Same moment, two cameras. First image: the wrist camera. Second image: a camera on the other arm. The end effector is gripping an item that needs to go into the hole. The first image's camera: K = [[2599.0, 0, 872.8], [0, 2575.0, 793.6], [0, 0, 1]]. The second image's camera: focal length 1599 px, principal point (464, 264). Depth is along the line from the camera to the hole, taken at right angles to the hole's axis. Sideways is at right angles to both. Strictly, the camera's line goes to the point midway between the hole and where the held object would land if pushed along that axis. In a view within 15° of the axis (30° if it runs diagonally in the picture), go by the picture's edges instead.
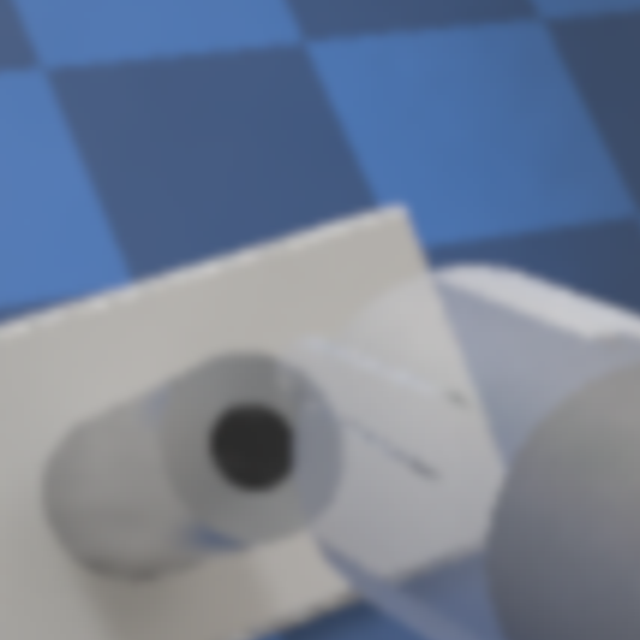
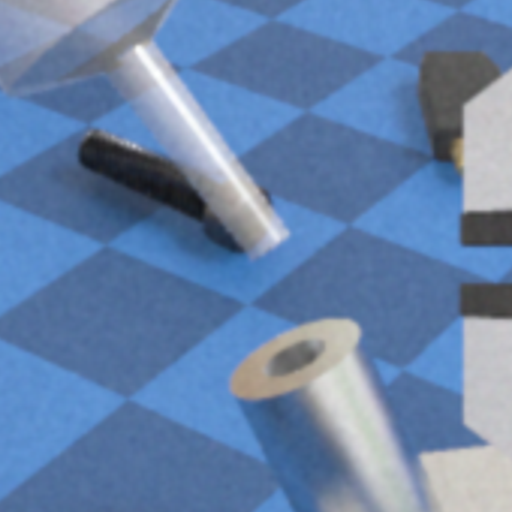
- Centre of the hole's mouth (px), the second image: (294, 357)
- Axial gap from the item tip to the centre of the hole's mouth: 11.1 mm
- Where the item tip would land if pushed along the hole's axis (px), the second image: (323, 355)
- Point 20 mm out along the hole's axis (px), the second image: (198, 161)
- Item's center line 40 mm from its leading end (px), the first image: (612, 521)
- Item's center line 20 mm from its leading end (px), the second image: (128, 56)
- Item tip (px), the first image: (306, 368)
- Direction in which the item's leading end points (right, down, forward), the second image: [0.59, 0.80, 0.10]
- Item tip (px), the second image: (271, 247)
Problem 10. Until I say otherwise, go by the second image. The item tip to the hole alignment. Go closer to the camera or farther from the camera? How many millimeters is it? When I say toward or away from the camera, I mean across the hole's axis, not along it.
Farther, 2.4 mm
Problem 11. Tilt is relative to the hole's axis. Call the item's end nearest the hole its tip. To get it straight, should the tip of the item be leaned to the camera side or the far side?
Lean it 18° to the far side.
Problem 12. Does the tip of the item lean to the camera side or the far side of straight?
It leans to the camera side, by 18°.
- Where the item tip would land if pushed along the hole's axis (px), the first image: (240, 397)
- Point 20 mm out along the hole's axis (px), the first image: (378, 397)
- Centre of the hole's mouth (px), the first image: (253, 447)
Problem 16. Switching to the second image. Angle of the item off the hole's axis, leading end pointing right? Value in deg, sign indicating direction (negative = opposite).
11
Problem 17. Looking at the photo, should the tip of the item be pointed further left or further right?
It should be pointed further left.
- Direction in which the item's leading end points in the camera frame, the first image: [-0.55, -0.32, 0.77]
